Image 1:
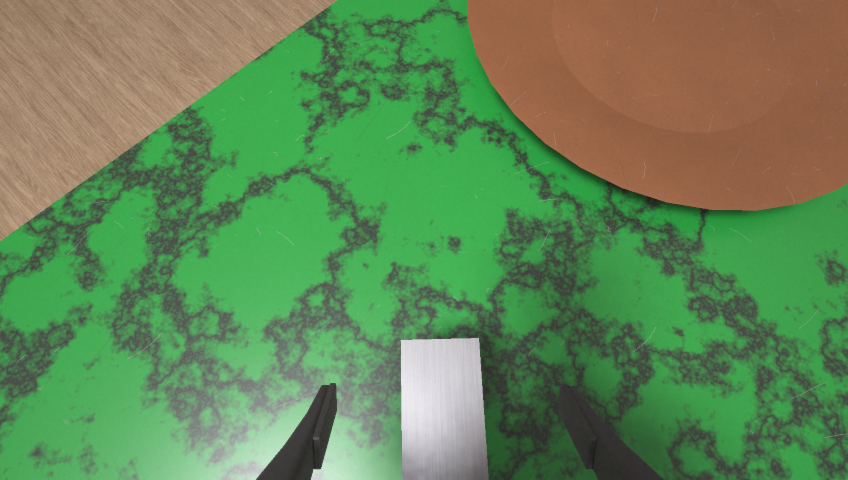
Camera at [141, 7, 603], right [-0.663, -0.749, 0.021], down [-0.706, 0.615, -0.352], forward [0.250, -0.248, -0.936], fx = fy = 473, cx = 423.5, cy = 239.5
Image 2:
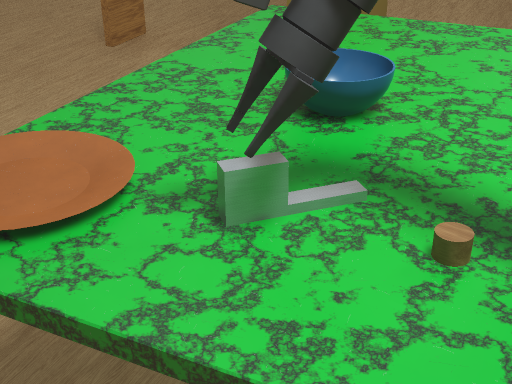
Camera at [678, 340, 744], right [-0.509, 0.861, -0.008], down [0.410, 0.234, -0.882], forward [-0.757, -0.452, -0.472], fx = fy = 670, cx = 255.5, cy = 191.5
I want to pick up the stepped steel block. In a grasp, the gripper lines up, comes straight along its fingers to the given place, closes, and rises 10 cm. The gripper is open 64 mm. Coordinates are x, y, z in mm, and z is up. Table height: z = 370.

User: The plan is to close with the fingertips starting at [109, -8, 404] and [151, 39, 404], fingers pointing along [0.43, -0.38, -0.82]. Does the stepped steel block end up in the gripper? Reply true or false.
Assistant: true
